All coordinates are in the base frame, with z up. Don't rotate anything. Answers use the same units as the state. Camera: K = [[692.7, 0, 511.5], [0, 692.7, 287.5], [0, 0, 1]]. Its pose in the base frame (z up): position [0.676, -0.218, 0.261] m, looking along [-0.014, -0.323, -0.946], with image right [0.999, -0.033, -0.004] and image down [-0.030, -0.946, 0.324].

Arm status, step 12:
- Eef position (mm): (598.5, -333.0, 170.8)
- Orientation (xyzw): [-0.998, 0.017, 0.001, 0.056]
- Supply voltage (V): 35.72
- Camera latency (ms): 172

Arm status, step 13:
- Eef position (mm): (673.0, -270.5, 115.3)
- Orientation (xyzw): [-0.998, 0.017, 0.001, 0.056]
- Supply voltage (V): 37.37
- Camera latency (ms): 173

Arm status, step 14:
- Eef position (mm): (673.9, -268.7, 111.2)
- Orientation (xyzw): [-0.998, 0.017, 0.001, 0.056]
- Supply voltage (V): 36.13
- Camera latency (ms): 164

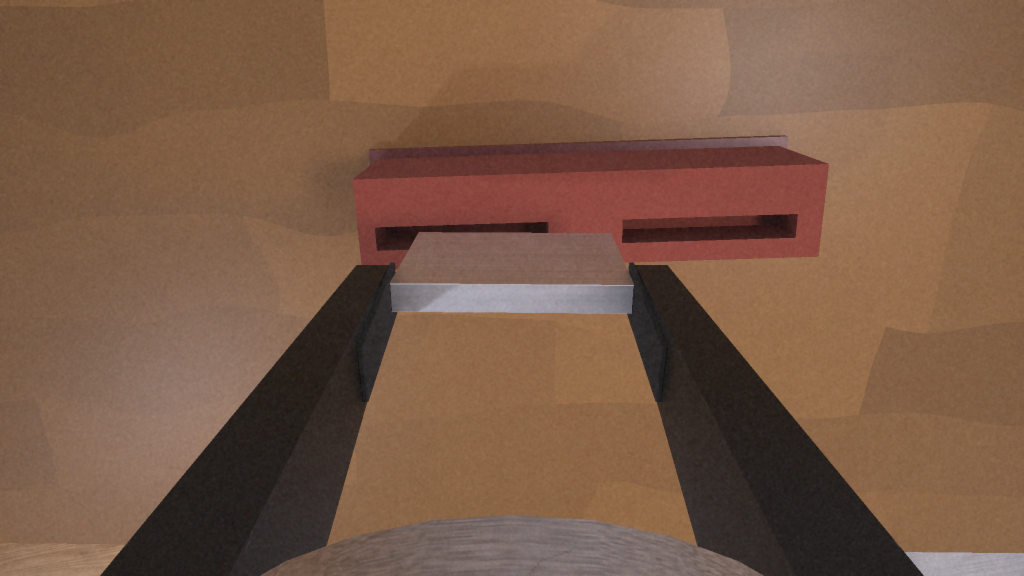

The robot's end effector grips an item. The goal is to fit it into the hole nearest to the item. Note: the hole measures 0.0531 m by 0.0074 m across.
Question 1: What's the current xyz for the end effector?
(673.9, -268.7, 111.2)

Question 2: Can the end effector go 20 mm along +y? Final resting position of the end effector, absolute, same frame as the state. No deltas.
(673.9, -248.7, 111.2)

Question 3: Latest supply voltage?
36.13 V

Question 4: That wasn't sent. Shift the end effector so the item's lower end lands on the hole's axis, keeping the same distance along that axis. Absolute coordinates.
(657.5, -272.1, 111.2)
